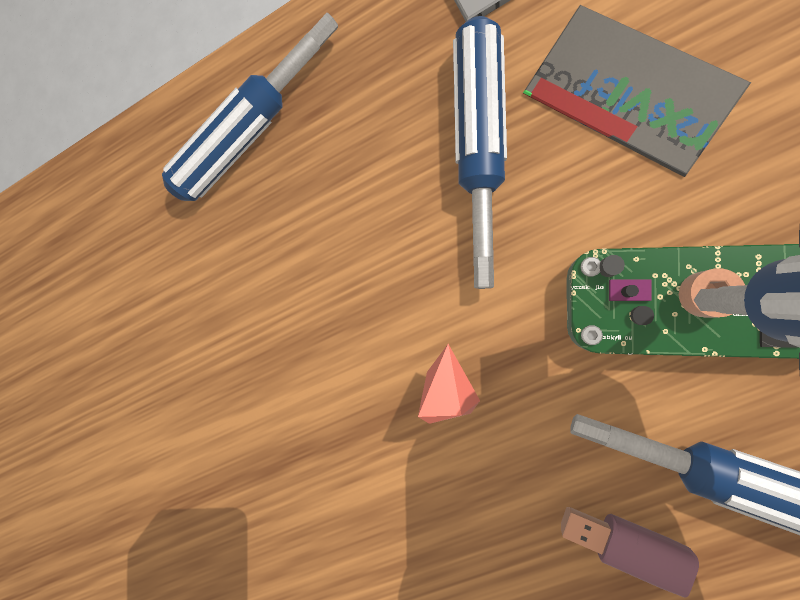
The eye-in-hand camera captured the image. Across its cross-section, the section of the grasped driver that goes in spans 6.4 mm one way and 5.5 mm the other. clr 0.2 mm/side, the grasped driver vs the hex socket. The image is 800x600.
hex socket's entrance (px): (718, 292)
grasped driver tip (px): (706, 300)
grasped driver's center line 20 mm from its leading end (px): (748, 300)
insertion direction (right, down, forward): [0.23, 0.04, 0.97]
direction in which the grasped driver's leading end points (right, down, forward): [0.24, 0.00, 0.97]
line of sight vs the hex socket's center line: 22.5°
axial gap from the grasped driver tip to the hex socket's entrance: 6.0 mm
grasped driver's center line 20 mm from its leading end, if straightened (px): (748, 296)
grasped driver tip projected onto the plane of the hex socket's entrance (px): (696, 300)
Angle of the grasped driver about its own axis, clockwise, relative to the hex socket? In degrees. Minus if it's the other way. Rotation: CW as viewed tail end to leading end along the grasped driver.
0.0
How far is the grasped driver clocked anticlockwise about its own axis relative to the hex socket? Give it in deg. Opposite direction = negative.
0.0
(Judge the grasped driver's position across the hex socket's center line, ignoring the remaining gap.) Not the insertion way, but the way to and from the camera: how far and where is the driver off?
5.3 mm too close to the camera
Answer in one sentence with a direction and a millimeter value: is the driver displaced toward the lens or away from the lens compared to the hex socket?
It is displaced 5.3 mm toward the lens.
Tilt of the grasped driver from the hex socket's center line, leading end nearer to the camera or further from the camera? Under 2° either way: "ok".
ok
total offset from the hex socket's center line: 5.6 mm
